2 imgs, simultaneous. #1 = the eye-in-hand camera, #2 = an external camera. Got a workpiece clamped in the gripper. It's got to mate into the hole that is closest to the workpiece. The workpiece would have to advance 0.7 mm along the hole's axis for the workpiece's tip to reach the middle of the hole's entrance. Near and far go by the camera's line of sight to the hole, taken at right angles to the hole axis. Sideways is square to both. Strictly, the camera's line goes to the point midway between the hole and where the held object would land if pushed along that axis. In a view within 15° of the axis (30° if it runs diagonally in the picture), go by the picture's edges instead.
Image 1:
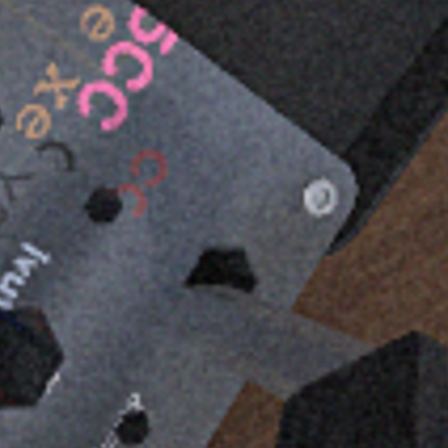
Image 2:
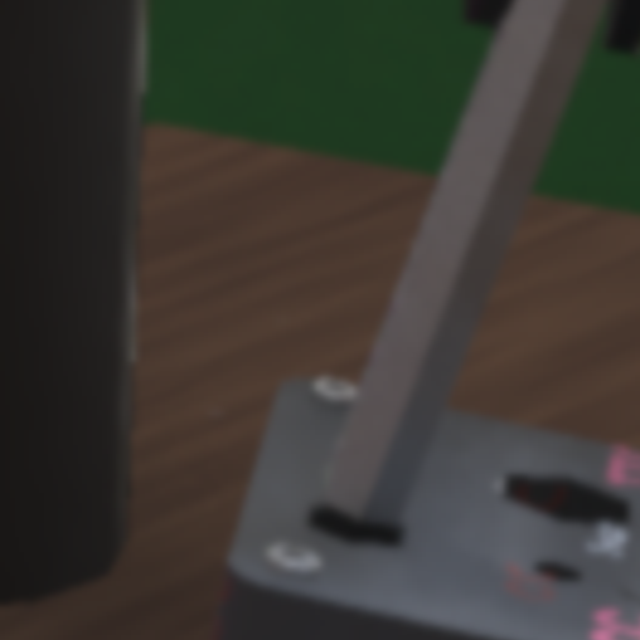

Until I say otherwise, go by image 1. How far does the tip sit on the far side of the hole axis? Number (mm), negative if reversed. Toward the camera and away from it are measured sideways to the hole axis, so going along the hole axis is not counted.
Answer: -0.3
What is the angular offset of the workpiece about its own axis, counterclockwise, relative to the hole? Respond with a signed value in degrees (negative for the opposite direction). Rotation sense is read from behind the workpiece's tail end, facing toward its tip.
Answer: 5
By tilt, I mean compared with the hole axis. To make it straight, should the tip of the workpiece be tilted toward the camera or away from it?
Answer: The tip should be tilted 7° toward the camera.
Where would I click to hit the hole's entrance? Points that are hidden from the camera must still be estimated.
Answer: (222, 283)
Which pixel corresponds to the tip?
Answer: (206, 315)
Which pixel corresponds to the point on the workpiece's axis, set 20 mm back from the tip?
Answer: (270, 346)
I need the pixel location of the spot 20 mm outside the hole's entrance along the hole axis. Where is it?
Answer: (305, 324)
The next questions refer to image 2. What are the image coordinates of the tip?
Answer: (360, 503)
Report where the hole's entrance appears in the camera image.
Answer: (354, 525)
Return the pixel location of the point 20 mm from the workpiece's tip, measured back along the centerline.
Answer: (436, 308)
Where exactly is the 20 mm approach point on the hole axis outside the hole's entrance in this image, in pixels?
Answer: (403, 320)
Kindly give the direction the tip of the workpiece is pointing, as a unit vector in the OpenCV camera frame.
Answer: [-0.27, 0.86, 0.43]
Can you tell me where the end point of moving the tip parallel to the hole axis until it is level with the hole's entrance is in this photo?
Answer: (358, 510)
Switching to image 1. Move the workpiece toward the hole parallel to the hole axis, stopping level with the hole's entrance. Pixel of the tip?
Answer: (203, 314)
